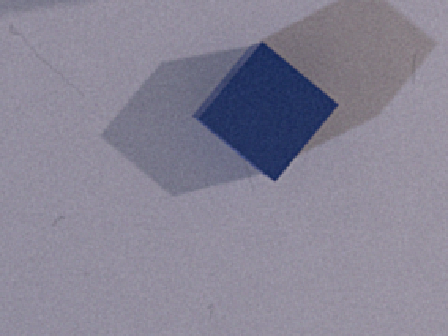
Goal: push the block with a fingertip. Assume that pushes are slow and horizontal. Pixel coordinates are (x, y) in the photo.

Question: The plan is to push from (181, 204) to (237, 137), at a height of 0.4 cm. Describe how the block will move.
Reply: It slides along with almost no turn.
